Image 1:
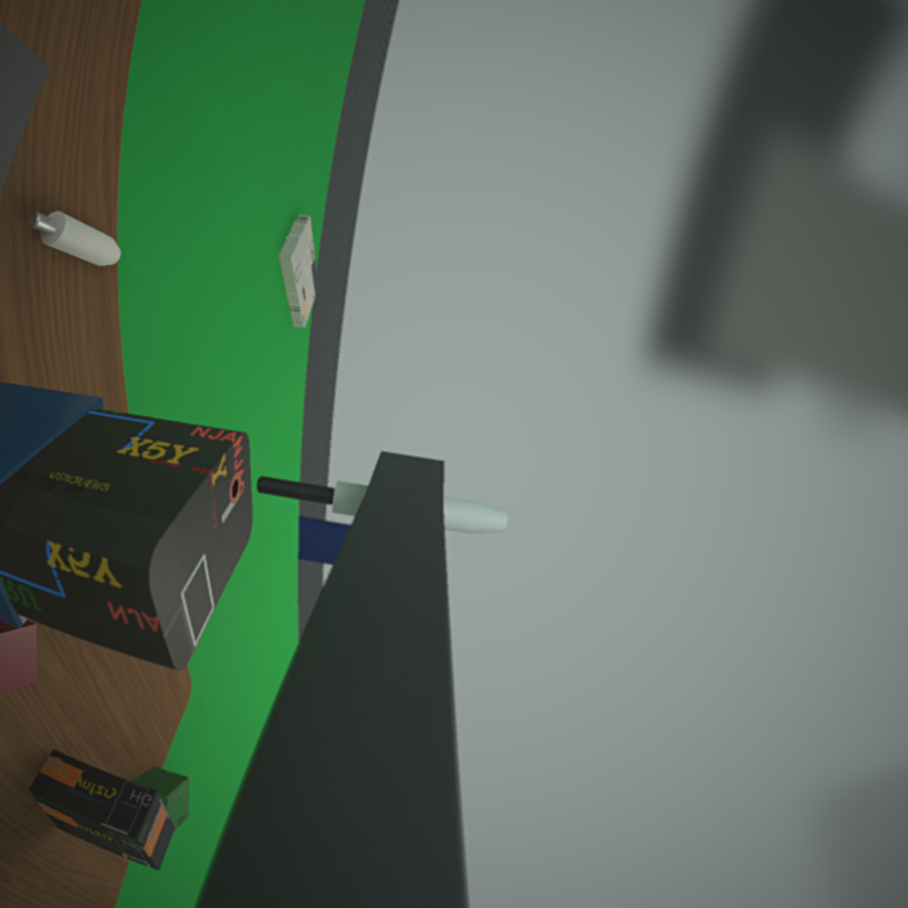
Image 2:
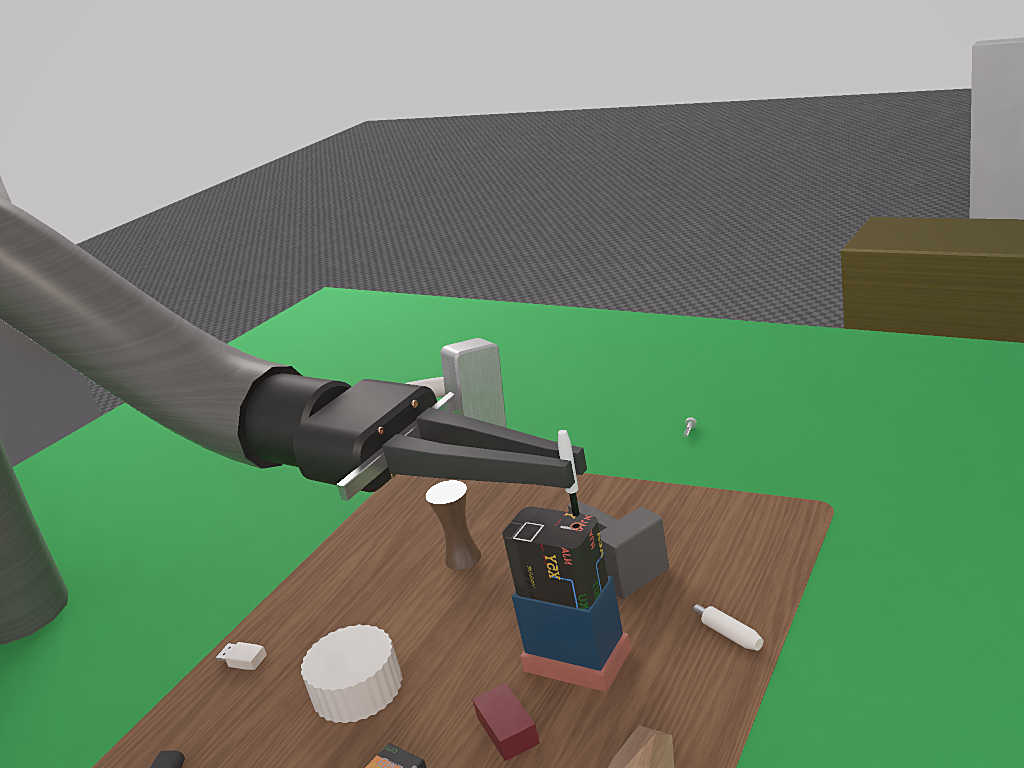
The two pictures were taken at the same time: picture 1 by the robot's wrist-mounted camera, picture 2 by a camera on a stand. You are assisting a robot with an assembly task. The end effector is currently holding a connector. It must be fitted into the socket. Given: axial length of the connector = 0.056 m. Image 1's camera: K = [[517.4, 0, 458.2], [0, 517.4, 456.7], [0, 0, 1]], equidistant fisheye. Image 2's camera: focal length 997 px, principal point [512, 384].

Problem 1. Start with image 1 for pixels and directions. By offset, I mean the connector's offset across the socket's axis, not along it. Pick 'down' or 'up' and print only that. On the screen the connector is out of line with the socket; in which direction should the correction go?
down

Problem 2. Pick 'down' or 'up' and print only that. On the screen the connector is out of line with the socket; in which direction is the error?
up

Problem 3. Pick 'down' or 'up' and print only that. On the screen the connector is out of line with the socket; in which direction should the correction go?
down

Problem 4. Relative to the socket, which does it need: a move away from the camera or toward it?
away

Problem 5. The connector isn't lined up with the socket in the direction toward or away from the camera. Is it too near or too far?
Too near

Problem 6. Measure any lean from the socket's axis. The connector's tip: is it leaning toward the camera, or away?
toward
